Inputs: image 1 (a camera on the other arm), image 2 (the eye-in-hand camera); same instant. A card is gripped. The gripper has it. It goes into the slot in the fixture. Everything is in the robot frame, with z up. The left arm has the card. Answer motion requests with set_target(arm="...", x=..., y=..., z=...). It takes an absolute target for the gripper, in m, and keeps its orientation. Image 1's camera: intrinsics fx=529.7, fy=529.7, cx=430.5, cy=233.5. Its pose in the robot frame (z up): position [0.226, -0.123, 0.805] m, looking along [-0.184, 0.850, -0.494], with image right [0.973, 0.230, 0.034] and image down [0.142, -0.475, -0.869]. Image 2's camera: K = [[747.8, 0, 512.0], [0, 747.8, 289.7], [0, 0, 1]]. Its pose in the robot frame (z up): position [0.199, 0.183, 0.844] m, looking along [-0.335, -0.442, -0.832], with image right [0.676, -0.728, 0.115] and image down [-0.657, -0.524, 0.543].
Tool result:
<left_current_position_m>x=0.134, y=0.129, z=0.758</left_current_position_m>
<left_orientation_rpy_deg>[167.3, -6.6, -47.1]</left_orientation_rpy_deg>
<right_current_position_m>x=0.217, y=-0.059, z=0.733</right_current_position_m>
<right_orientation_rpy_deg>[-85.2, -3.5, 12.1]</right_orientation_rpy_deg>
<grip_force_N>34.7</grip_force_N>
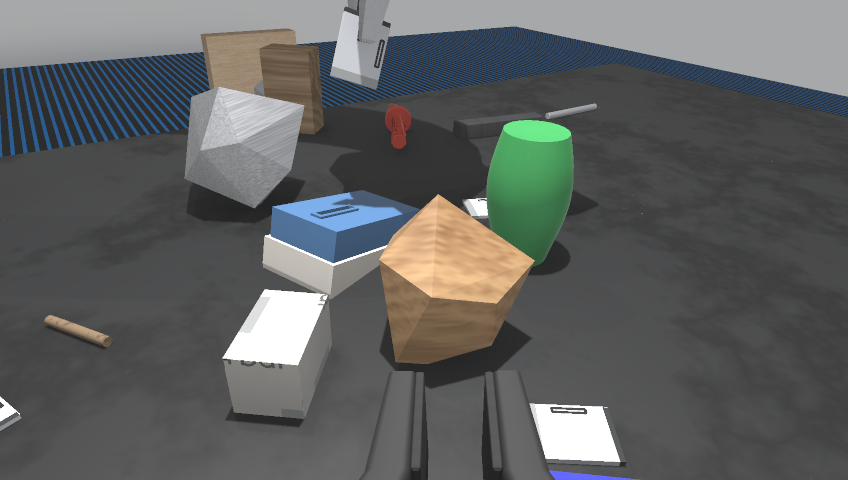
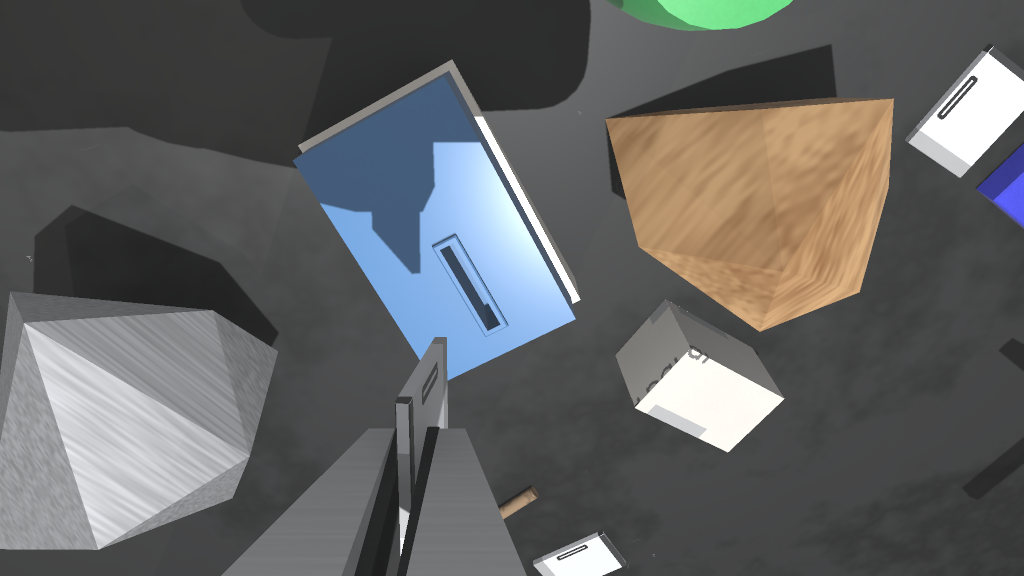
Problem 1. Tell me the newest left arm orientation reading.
[167.3, -6.6, -47.1]
